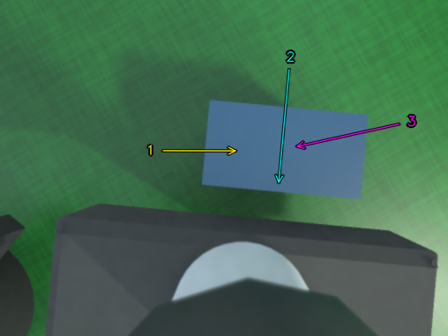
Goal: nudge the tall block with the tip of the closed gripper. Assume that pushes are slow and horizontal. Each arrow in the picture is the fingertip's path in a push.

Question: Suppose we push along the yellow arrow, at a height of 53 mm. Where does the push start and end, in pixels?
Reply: From [162, 150] to [235, 150]

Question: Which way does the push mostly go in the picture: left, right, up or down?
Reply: right

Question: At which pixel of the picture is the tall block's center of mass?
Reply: [273, 151]

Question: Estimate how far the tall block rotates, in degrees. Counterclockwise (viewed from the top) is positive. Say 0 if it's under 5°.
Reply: 0
